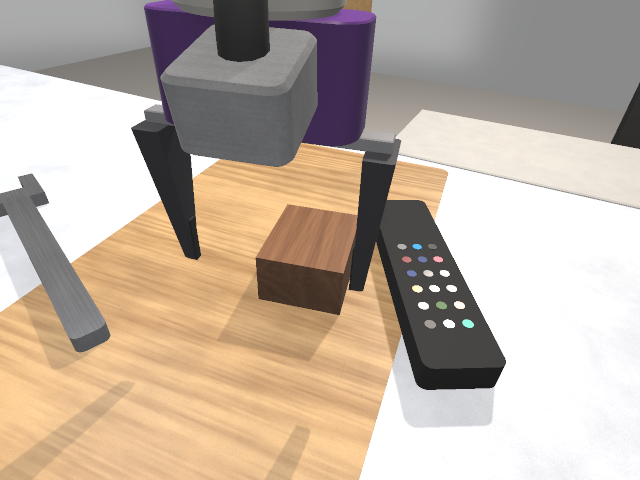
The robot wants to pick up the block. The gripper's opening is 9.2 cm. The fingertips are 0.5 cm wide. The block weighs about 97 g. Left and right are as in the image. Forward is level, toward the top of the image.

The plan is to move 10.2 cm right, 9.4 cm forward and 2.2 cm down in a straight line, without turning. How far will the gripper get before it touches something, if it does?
About 8.7 cm
